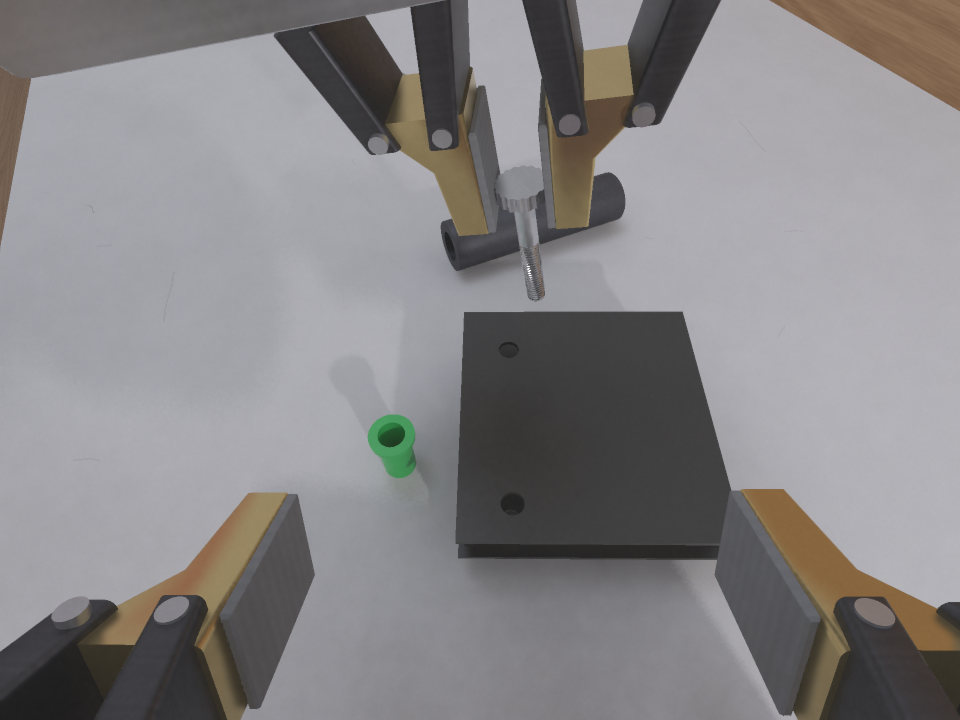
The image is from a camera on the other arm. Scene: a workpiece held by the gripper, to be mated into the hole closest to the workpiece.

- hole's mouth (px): [508, 349]
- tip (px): [536, 295]
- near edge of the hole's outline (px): [508, 357]
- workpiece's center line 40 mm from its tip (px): [522, 194]
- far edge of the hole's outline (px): [509, 341]
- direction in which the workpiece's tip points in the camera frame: [0.18, 0.58, 0.80]
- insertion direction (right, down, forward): [0.02, 0.58, 0.81]
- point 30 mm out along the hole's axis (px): [511, 294]
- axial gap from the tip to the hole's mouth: 29.0 mm
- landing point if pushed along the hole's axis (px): [531, 348]

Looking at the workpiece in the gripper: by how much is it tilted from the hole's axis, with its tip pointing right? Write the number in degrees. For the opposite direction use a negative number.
9

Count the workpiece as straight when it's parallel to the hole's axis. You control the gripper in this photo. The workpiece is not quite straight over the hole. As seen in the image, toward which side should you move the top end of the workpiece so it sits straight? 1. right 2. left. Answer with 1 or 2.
1

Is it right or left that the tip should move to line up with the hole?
left

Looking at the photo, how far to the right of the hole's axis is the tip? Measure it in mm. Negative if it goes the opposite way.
8.2

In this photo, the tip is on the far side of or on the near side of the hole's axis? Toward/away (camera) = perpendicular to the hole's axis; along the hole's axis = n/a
far side

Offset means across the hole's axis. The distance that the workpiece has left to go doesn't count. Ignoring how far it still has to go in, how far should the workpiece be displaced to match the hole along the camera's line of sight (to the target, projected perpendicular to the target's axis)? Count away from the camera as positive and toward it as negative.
-1.4 mm
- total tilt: 9°
